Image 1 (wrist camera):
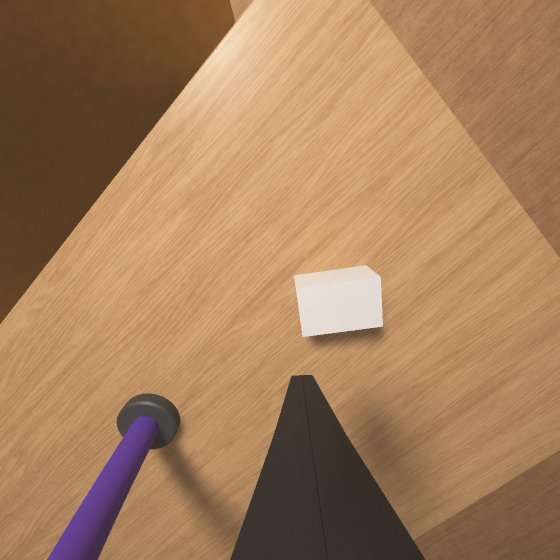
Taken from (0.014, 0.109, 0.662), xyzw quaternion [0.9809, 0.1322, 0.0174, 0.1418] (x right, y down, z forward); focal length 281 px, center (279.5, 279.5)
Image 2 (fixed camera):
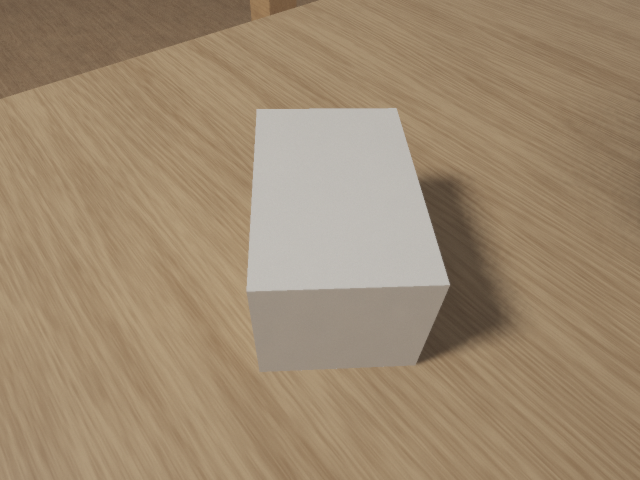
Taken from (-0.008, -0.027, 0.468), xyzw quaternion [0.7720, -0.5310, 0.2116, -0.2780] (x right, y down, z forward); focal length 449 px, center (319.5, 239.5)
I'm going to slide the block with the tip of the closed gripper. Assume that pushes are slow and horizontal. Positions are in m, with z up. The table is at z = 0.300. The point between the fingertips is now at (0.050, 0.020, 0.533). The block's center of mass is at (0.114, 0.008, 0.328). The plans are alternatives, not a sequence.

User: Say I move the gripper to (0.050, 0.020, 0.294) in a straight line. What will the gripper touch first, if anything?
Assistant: The block

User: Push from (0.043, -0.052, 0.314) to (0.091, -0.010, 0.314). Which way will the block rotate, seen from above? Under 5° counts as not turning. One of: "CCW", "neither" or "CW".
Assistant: neither

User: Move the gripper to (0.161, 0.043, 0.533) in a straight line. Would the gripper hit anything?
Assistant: No

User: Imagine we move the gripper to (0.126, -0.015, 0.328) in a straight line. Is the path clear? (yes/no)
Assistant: no

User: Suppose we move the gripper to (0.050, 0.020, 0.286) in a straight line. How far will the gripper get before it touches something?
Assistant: About 0.182 m
